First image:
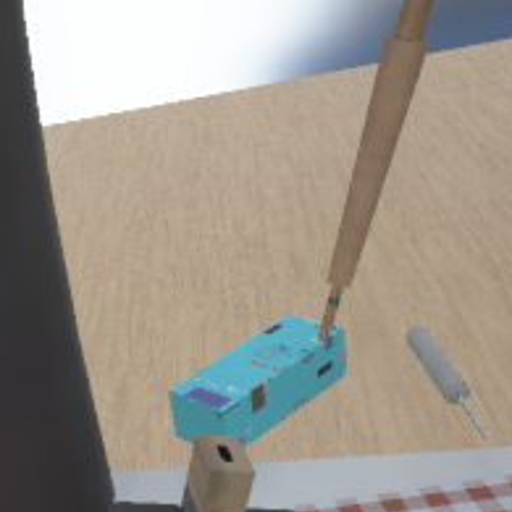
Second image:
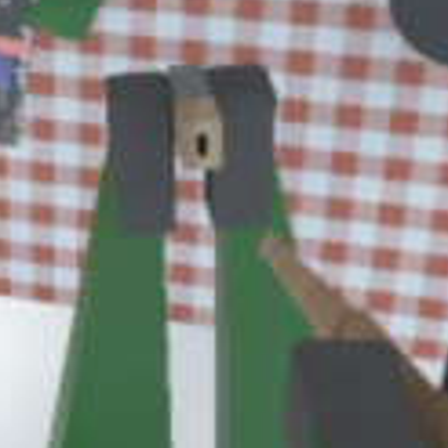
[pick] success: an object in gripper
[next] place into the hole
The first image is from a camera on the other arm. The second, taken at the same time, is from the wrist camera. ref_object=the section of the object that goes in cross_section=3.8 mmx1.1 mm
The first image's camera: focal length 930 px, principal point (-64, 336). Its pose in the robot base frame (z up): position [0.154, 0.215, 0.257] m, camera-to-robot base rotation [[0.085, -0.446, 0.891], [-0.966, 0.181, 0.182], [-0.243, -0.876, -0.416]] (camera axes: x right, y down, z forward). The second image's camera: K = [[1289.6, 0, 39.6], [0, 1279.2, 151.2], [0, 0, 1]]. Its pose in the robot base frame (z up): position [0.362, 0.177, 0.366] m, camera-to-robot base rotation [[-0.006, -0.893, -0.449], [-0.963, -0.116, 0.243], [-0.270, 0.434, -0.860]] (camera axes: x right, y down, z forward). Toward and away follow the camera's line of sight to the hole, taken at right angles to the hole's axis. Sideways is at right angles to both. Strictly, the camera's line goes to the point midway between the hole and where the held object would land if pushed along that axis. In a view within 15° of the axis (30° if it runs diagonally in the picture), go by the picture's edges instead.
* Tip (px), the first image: (322, 339)
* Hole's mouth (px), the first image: (224, 453)
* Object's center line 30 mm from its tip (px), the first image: (391, 97)
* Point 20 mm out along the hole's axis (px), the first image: (252, 327)
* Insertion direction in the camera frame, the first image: [-0.05, 0.89, 0.45]
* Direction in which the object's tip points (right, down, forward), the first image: [-0.16, 0.95, 0.26]
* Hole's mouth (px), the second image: (202, 145)
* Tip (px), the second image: (267, 242)
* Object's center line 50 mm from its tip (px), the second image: (393, 382)
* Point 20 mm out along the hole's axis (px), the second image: (220, 204)
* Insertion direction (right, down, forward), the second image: [-0.02, -0.45, 0.89]
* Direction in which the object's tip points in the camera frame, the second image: [-0.12, -0.25, 0.96]
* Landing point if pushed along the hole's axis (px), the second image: (243, 175)
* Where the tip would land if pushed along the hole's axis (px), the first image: (285, 481)
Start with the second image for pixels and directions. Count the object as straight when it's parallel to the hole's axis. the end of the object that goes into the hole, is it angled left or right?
left
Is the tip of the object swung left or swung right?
It's swung left.
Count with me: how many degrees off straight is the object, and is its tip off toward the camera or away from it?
10 degrees, away from the camera.
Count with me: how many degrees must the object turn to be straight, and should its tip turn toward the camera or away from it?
10 degrees, toward the camera.
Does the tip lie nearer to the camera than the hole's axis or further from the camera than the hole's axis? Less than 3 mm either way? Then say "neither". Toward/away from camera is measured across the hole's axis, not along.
Further
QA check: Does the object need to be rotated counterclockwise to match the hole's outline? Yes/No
Yes
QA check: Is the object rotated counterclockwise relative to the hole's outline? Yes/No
No
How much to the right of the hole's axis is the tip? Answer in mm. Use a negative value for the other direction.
4.9
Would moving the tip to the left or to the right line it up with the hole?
Left
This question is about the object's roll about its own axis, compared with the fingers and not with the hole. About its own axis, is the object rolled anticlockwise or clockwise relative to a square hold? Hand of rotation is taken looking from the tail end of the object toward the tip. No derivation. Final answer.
Clockwise
